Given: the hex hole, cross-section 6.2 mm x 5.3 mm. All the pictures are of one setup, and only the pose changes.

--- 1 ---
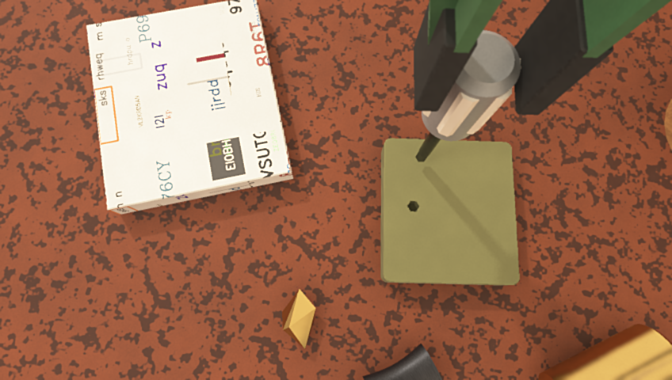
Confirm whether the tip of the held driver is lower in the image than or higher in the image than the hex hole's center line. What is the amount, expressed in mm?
higher, 24 mm

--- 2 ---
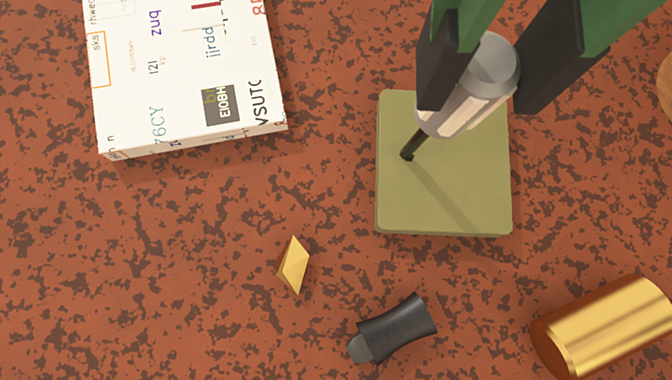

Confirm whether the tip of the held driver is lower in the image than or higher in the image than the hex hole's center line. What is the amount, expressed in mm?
higher, 1 mm

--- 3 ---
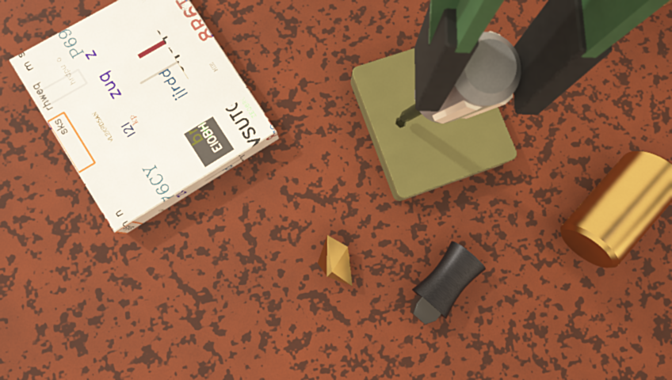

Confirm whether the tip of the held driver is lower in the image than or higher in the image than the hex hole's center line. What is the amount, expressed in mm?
higher, 1 mm
